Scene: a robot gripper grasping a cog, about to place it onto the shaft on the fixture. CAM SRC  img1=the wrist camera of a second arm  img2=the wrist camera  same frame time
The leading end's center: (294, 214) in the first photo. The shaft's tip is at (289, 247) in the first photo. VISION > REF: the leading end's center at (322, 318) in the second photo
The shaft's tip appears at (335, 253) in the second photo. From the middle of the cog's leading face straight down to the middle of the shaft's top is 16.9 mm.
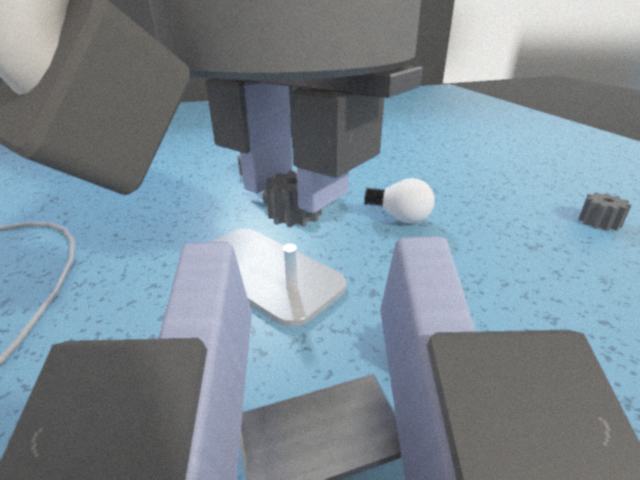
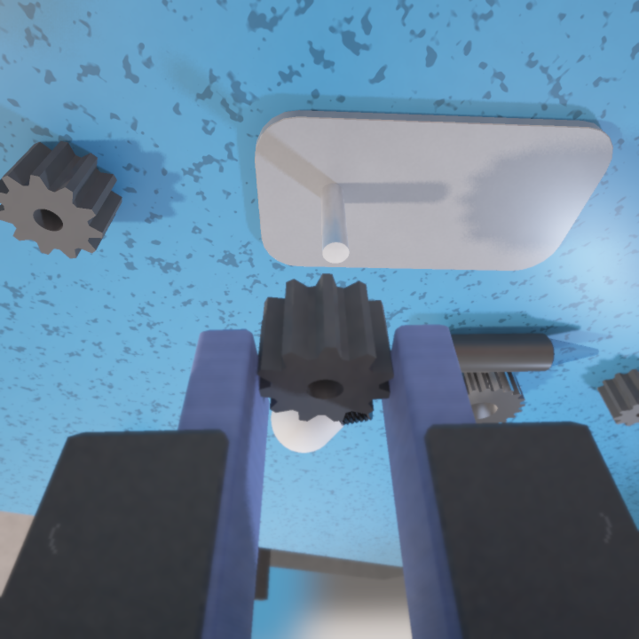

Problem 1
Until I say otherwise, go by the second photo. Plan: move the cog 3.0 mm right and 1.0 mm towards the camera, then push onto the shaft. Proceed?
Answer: Yes. It's already straight, so go ahead.
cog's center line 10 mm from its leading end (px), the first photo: (293, 192)
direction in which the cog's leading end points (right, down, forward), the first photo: [0.03, 0.86, 0.51]
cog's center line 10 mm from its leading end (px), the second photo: (324, 364)
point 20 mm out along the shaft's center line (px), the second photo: (340, 327)
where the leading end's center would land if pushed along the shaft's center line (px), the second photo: (321, 257)
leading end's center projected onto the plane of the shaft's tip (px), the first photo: (296, 248)
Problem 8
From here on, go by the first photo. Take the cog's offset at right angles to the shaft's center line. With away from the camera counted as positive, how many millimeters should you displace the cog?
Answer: 1.2 mm
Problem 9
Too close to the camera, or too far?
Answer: Too close.
